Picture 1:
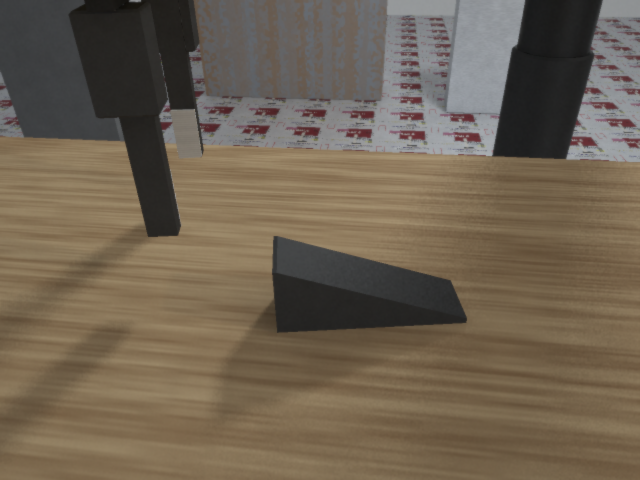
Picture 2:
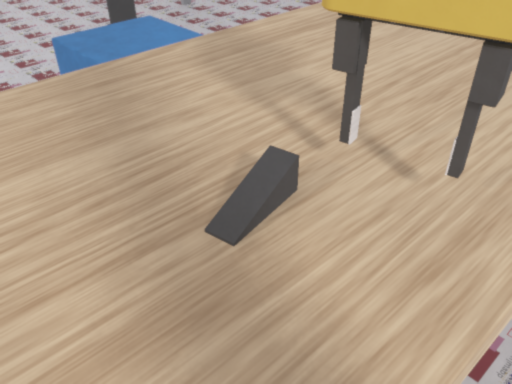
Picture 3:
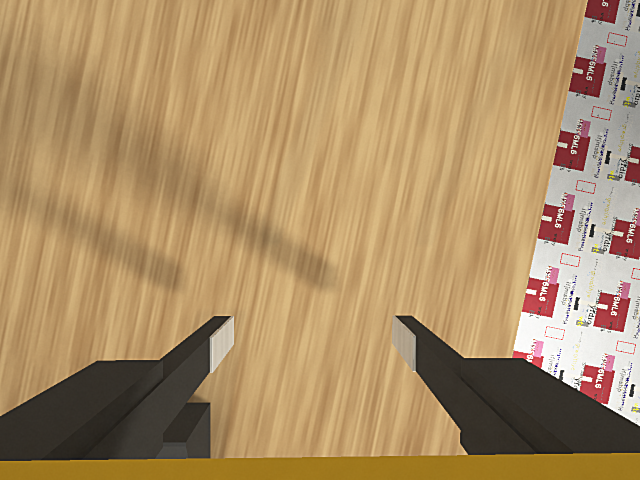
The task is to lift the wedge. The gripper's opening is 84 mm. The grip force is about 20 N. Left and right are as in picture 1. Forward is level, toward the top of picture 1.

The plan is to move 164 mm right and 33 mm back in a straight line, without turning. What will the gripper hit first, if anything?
The wedge
